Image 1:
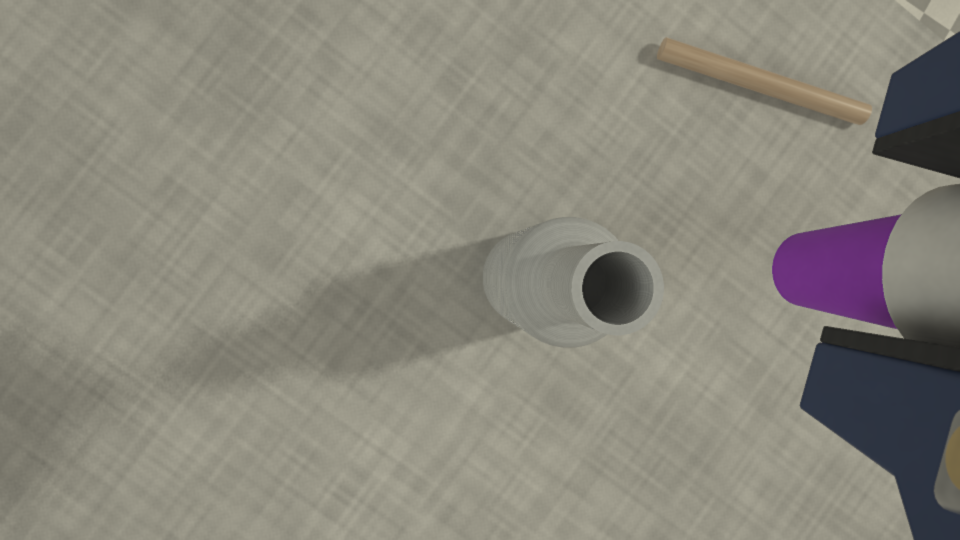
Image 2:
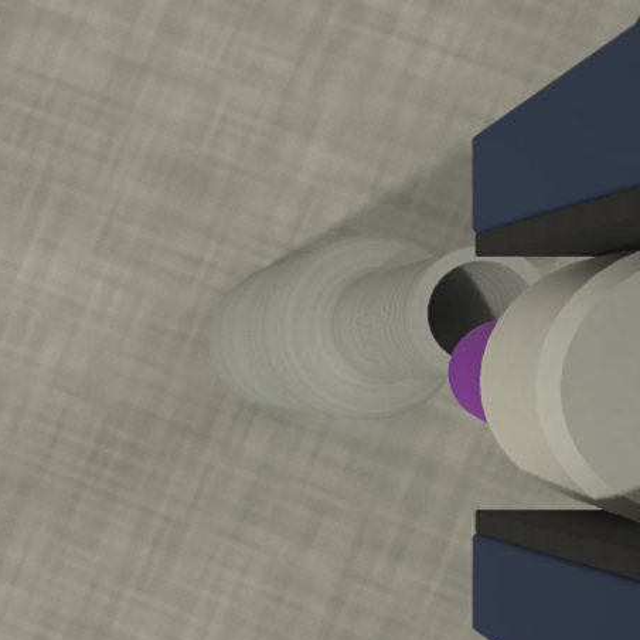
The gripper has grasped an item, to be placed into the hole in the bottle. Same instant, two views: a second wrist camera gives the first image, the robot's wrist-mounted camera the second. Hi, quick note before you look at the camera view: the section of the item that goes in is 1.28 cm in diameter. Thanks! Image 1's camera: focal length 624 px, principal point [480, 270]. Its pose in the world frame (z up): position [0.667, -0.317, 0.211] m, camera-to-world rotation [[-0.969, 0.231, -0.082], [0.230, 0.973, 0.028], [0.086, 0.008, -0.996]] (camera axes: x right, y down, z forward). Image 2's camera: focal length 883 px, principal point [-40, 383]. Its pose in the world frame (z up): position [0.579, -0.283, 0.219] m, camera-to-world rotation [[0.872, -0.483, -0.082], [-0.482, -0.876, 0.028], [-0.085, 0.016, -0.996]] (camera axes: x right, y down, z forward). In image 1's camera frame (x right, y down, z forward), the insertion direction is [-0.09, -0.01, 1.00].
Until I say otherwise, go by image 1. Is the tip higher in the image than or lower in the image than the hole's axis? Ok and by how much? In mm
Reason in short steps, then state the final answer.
Tip at [804, 269], hole at [618, 288]
Gap along the axis ≈ 33.1 mm
Pushed straight in, it lands at [697, 268]
Its miss has a component of 24.5 px toward the top of the picture
Scale that way ≈ 5.37 px/mm
Offset = 24.5 / 5.37 = 4.6 mm
So: 4.6 mm higher
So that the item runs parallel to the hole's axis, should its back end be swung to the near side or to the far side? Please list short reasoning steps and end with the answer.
If it were straight, the item would be seen about 32° from end-on
It's seen about 40° from end-on
Its back end leans 40 - 32 = 8° to the far side, so its tip points to the near side
So: near side
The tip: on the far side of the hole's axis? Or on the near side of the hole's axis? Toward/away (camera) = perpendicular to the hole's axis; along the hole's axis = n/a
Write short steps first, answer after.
Image 1: tip at [804, 269], hole at [618, 288]
Image 2: tip at [505, 372], hole at [481, 312]
Let g be the gap along the axis, d the offset away from image 1's camera, and s the offset downward in image 1
s ≈ -4.6 mm
In image 1 it looks 23.9 mm out along the axis: 0.3 g + 0.95 d + 0.06 s = 23.9
In image 2 it looks 1.4 mm out along the axis: 0.44 g - 0.9 d - 0.08 s = 1.4
Solving: g = 33.1 mm, d = 15.0 mm
So: far side
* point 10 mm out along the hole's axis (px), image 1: [636, 290]
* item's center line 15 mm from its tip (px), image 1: [902, 271]
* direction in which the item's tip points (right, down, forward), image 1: [-0.22, -0.02, 0.97]
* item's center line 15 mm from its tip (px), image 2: [578, 377]
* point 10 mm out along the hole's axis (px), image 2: [523, 307]
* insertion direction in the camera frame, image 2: [0.09, -0.02, 1.00]
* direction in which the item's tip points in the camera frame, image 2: [0.22, -0.04, 0.97]
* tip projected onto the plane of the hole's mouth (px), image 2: [372, 371]
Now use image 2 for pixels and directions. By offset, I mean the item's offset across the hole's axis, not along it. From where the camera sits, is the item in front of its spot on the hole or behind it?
in front
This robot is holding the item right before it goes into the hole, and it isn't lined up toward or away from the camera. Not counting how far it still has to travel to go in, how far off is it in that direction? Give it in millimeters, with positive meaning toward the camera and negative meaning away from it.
+14.1 mm
